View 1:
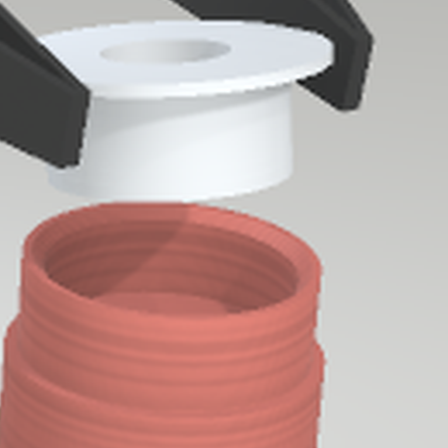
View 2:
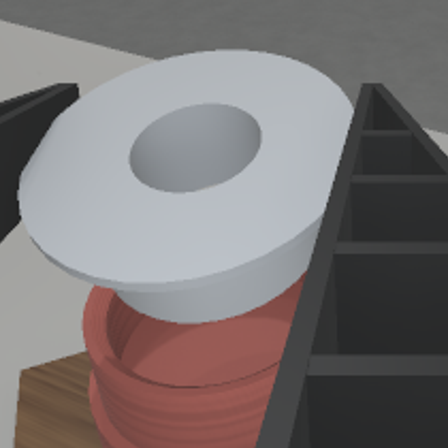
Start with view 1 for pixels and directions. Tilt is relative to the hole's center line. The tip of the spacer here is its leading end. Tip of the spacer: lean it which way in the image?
Left

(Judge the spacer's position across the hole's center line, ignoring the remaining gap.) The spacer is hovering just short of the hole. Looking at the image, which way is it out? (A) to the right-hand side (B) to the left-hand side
B

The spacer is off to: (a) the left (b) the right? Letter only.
a

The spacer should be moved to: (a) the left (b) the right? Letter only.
b

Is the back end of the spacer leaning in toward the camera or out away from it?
away

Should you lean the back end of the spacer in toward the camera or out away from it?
toward

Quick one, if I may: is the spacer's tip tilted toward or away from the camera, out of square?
Toward
